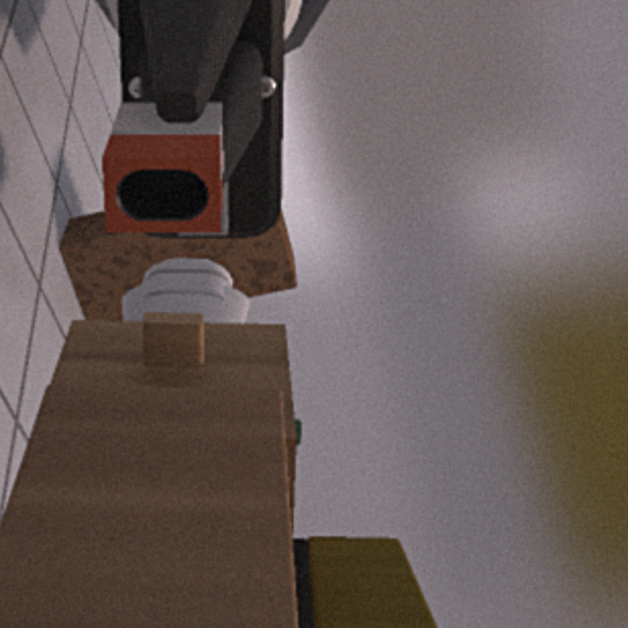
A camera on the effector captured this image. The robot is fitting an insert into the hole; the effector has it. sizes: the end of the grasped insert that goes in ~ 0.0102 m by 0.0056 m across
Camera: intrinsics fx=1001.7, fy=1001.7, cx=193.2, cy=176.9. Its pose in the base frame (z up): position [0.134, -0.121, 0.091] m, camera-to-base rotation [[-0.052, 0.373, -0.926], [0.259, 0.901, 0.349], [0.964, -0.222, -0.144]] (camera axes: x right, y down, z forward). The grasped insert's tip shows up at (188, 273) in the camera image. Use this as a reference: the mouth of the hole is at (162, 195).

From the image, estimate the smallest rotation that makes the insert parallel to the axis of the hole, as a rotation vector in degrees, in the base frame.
[0, 1, 3]

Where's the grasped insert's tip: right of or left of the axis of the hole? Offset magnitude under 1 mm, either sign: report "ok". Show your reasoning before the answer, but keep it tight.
Leading end at (188, 273), hole at (162, 195)
Gap along the axis ≈ 10.6 mm
Pushed straight in, it lands at (192, 235)
Its miss has a component of 34.9 px right
Scale that way ≈ 8.02 px/mm
Offset = 34.9 / 8.02 = 4.4 mm
So: right

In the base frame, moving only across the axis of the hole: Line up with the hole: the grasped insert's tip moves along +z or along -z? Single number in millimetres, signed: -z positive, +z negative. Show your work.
Move right ≈ -4.4 mm, along [-0.01, 0.37, 0.93]
Move farther from the camera ≈ -4.8 mm, along [0.01, 0.93, -0.37]
z: -4.4 × 0.93 + -4.8 × -0.37 = -2.3 mm
So: 2.3

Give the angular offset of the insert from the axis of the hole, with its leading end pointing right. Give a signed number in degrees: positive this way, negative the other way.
1

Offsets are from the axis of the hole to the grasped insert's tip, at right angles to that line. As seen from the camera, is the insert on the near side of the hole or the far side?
far

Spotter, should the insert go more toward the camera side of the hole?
Yes

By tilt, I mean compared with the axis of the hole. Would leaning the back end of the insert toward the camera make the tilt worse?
Yes

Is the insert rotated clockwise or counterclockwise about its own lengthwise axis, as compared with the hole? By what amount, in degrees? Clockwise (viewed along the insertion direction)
clockwise, 1°
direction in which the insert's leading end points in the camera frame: [0.04, -0.31, 0.95]
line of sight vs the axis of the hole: 23°
